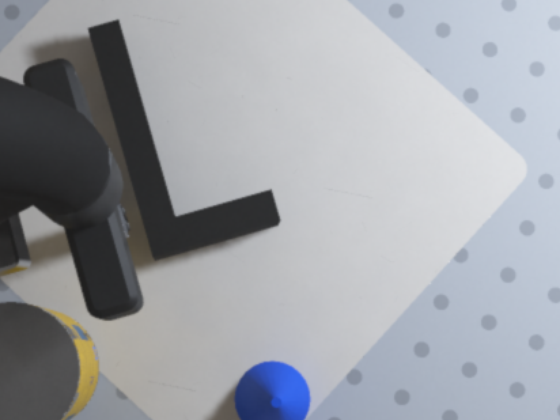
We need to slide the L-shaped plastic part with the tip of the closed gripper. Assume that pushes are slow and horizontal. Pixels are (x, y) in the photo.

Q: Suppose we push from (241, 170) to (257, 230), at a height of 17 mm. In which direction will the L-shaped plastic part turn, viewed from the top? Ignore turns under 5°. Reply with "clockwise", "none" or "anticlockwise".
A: clockwise
